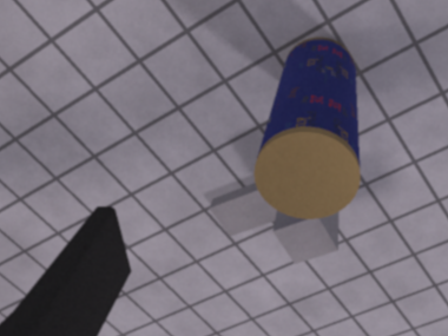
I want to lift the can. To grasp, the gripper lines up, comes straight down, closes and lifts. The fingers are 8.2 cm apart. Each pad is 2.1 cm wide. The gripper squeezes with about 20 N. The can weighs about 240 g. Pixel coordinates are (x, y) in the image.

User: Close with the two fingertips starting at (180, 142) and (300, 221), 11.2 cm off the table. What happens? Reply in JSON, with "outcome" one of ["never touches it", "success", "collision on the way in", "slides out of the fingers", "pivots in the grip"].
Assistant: {"outcome": "never touches it"}
